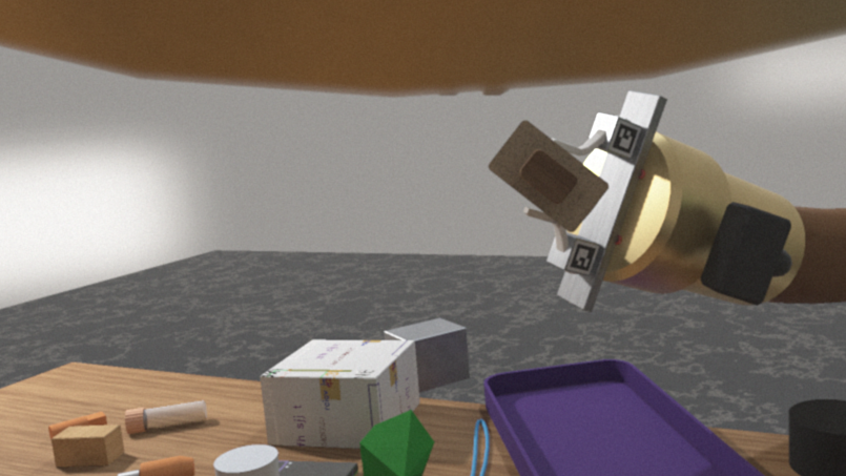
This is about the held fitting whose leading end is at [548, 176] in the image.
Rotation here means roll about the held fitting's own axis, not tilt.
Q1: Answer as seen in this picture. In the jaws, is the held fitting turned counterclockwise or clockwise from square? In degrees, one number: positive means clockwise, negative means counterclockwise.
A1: 19
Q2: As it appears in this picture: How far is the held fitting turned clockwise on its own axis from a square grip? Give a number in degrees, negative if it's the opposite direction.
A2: 19
